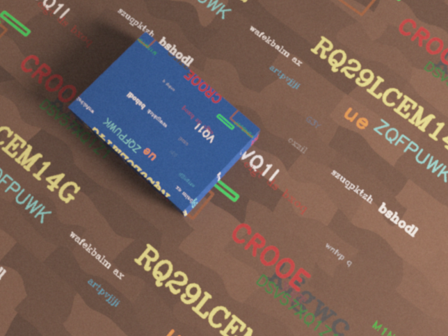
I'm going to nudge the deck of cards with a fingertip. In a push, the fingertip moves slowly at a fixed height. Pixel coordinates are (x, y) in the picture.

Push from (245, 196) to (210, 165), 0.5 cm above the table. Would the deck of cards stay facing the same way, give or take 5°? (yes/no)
yes
